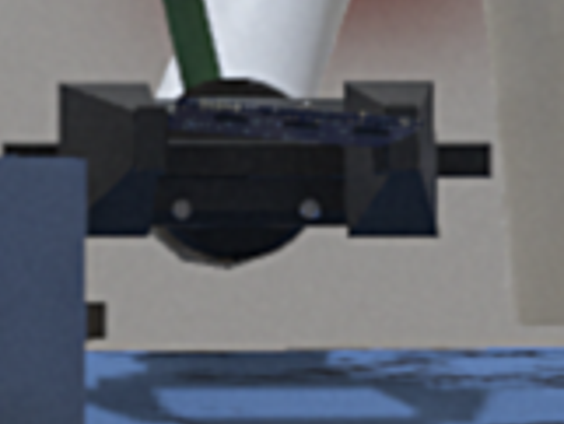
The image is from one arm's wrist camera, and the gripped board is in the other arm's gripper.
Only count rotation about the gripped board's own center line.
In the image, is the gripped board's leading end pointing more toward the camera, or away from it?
Toward
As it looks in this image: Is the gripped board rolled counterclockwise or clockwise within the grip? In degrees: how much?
Clockwise, 5 deg
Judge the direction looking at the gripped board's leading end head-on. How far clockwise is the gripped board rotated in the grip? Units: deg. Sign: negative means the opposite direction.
5
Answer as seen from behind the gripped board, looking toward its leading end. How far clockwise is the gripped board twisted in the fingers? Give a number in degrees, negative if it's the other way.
-5
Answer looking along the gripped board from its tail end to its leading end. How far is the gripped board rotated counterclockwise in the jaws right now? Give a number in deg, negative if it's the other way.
5
